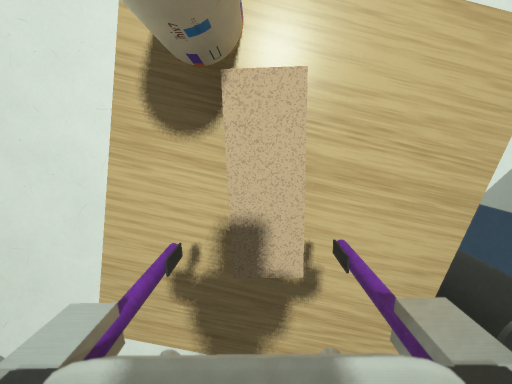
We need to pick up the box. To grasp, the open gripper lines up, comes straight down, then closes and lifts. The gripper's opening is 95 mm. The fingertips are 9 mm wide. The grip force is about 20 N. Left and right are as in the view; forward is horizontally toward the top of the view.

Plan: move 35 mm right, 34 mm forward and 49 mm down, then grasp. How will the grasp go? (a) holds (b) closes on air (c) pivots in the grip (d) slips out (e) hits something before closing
e
